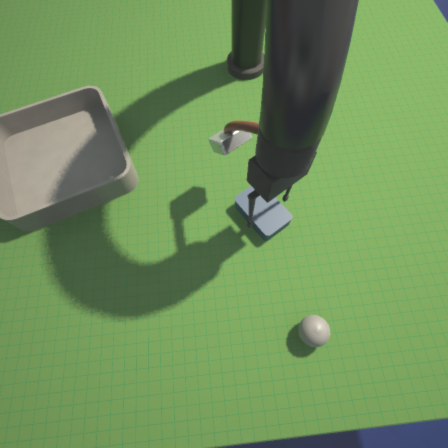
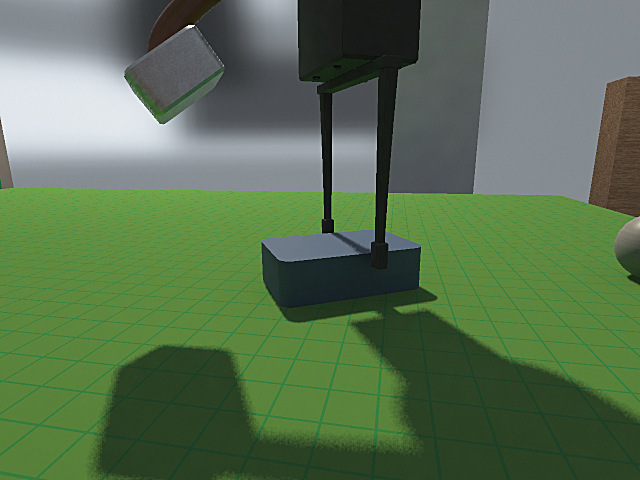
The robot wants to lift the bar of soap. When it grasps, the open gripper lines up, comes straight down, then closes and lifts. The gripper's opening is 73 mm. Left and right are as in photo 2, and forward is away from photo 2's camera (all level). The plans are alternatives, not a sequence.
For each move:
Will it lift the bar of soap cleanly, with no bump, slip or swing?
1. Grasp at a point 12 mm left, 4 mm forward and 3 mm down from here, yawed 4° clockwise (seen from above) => No.
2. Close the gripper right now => Yes.
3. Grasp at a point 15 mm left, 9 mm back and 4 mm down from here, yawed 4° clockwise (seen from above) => Yes.
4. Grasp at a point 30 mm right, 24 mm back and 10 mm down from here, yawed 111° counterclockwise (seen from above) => No.
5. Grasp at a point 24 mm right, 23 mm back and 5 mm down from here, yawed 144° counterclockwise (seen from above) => No.
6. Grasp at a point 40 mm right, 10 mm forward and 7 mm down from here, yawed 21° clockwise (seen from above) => No.
